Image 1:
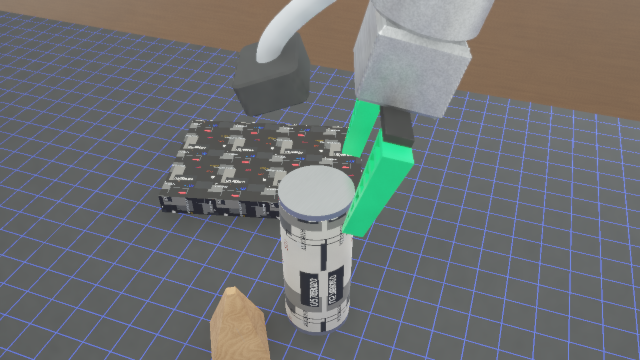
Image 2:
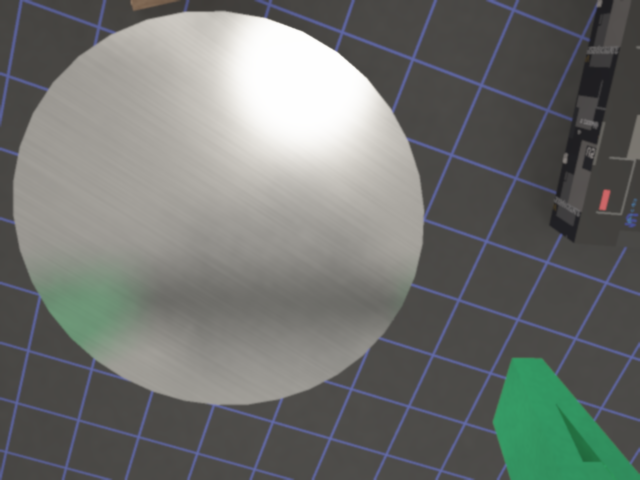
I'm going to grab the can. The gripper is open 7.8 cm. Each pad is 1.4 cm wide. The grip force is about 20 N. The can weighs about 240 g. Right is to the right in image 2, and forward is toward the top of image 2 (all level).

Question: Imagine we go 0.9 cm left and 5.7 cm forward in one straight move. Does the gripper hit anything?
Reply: No.
